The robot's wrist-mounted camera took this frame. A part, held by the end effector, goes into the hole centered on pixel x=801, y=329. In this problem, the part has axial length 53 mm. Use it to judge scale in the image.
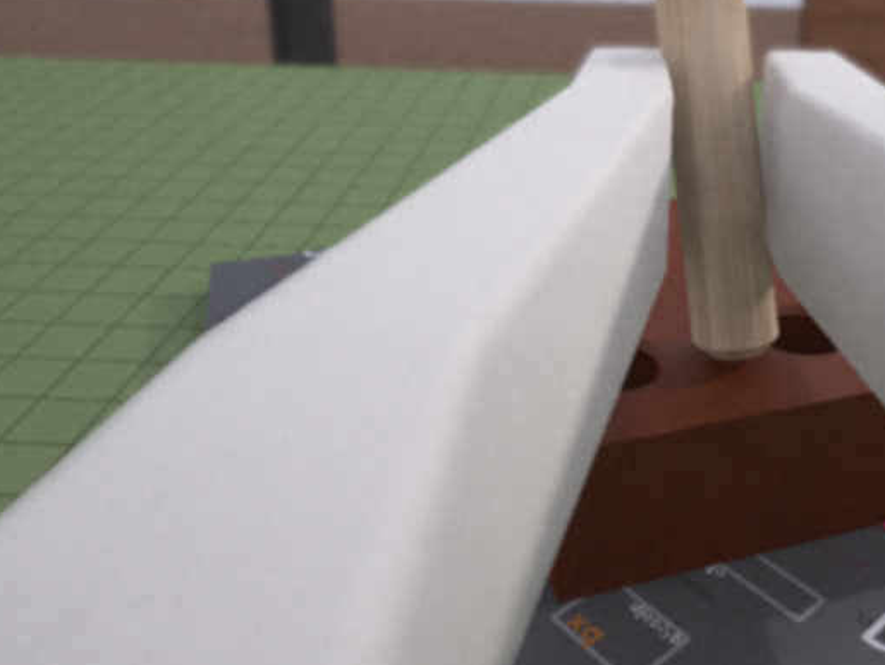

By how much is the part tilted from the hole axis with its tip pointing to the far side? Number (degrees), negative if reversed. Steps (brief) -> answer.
If it were straight, the part would be seen about 59° from end-on
It's seen about 71° from end-on
Its upper end leans 71 - 59 = 12° to the far side, so its tip points to the near side
Final answer: -12
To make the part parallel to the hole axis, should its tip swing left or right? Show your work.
Tip at [736, 349]
30 mm back along its center line: [711, 113]
If it were straight, that would be at [751, 123]
The difference has a component of 43.5 px left
At about 8.44 px/mm, that's 43.5 / 8.44 = 5.2 mm
Its upper end leans asin(5.2 / 30) = 10° that way, so its tip points right
Final answer: left
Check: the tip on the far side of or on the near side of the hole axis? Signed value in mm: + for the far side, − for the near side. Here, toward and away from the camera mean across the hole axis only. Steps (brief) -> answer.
Tip at [736, 349], hole at [801, 329]
Gap along the axis ≈ 1.1 mm
Pushed straight in, it lands at [736, 357]
Its miss has a component of 35.1 px to the near side
Scale that way ≈ 4.01 px/mm
Offset = 35.1 / 4.01 = 8.8 mm
Final answer: -8.8
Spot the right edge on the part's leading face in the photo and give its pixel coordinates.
[765, 348]
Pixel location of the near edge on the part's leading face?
[734, 359]
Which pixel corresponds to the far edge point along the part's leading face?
[739, 340]
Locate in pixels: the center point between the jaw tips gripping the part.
[711, 136]
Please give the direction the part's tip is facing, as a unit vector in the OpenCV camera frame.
[0.12, 0.99, 0.11]
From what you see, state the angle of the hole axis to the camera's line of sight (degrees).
60°
